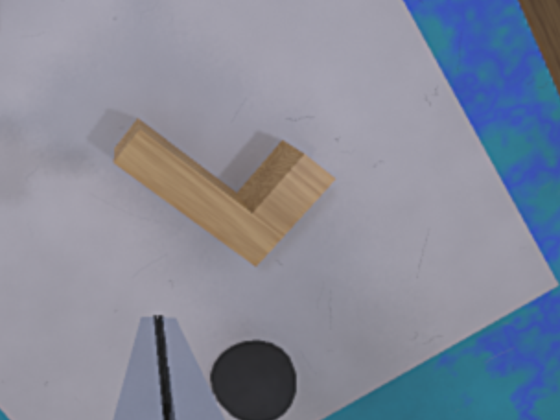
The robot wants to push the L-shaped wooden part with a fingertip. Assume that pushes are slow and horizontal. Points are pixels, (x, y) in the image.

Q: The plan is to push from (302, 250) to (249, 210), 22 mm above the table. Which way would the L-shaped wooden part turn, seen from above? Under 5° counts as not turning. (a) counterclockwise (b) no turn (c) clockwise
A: b
